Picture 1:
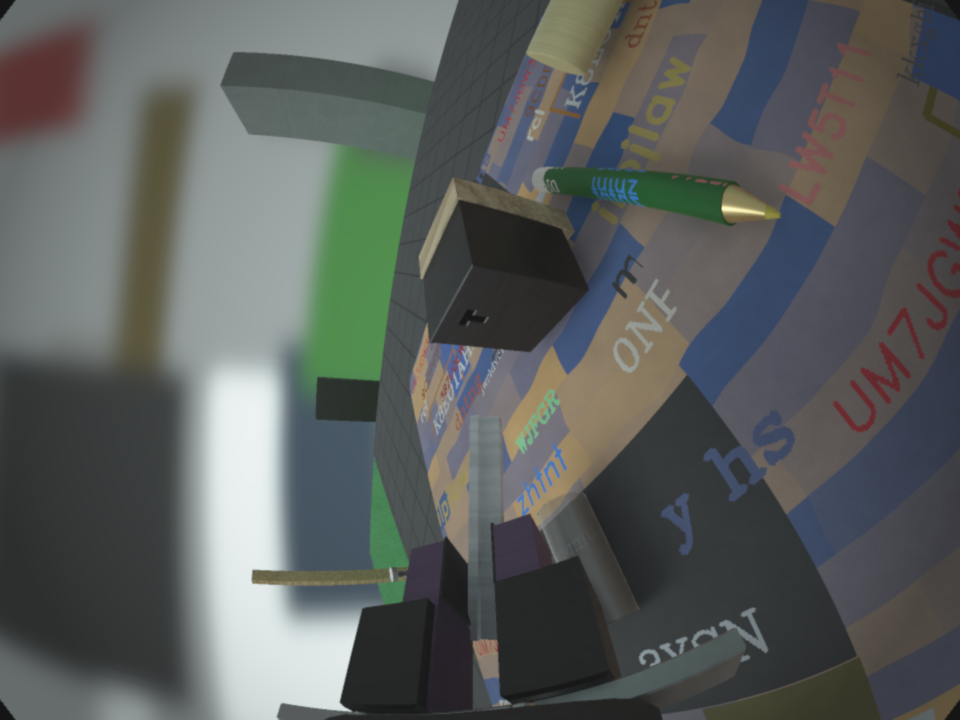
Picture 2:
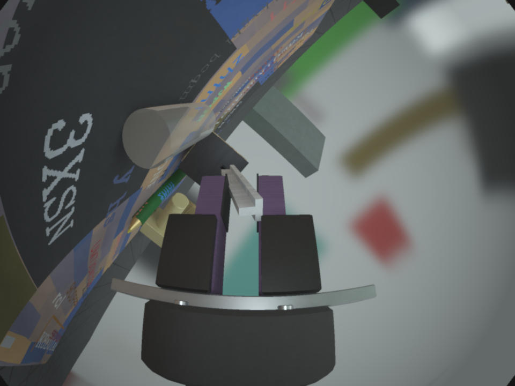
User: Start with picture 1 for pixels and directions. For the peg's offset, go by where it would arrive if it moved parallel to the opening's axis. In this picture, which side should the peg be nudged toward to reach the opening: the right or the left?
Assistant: It should be nudged toward the right.
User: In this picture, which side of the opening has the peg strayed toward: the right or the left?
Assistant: It has strayed toward the left.
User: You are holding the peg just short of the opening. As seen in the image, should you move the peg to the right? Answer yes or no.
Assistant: Yes
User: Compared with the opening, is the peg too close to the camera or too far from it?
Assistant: Too far
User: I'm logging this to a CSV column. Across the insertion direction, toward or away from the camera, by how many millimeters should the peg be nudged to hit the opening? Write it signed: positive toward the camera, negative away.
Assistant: 4.3
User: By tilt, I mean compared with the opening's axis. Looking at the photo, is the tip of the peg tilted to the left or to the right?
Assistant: To the right.
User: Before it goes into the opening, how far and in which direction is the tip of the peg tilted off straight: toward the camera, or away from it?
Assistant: 3.6° away from the camera
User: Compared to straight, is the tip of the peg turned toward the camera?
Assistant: No
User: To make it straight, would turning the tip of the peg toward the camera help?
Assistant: Yes
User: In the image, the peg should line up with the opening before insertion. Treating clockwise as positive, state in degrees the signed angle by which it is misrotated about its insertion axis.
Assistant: -42.0°
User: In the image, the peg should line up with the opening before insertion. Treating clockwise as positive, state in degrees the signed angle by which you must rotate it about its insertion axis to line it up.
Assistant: +42.0°
